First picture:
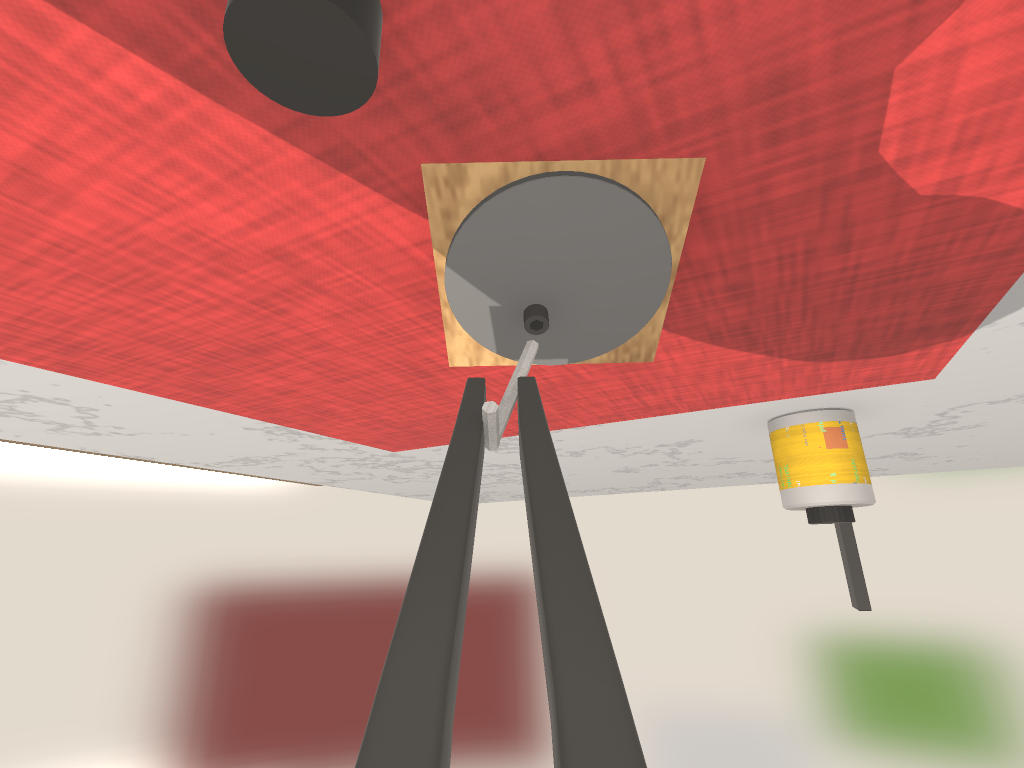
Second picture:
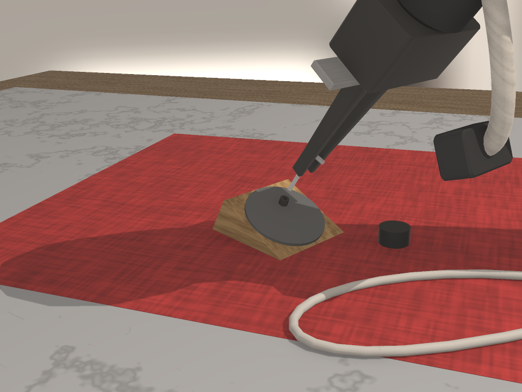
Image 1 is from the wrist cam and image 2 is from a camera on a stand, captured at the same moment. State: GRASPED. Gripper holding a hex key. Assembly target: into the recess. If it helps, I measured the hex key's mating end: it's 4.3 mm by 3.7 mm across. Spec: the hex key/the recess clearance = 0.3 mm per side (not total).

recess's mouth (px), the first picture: [536, 325]
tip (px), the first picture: [533, 344]
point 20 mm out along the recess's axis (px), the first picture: [540, 367]
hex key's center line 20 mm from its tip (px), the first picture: [514, 388]
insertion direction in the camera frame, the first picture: [-0.02, -0.72, 0.70]
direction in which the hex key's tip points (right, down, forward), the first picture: [0.30, -0.69, 0.66]
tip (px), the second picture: [289, 190]
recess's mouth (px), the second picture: [284, 198]
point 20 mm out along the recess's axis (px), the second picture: [291, 181]
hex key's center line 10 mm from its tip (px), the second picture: [294, 181]
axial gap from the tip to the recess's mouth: 9.2 mm
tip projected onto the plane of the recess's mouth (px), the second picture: [286, 197]
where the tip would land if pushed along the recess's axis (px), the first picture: [531, 325]

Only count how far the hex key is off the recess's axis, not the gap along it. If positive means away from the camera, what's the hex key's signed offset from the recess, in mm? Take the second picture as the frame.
+1.4 mm

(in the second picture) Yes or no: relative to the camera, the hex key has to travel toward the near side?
Yes

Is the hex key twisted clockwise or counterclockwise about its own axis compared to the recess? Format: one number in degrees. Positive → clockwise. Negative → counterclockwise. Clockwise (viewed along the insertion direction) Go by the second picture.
1

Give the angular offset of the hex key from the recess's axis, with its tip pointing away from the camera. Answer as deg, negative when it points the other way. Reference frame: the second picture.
-16

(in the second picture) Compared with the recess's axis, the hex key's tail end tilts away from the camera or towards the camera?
away

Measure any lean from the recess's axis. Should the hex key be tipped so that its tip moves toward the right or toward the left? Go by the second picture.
Its tip should move toward the right.
